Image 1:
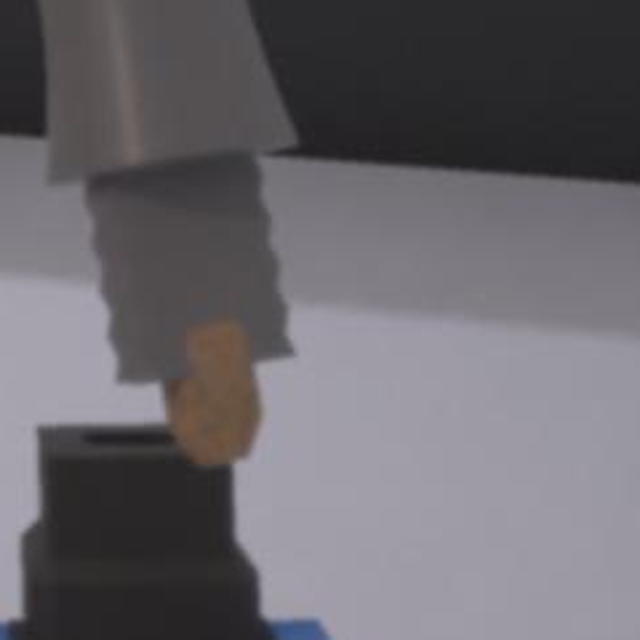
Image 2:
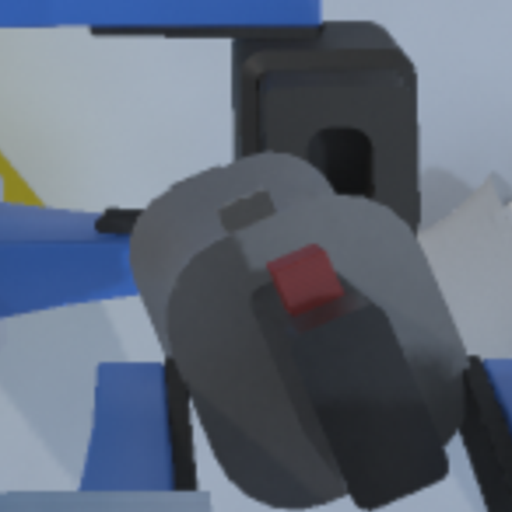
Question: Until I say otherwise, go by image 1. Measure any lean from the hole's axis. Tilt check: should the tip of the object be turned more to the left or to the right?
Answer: left
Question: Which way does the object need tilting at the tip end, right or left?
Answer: Left
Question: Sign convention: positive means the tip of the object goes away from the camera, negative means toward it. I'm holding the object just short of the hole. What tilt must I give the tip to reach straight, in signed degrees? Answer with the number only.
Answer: 4
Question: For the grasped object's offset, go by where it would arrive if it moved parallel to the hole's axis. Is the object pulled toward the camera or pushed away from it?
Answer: pulled
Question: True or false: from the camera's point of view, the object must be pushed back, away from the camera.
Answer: True
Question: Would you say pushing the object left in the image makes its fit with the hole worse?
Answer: No
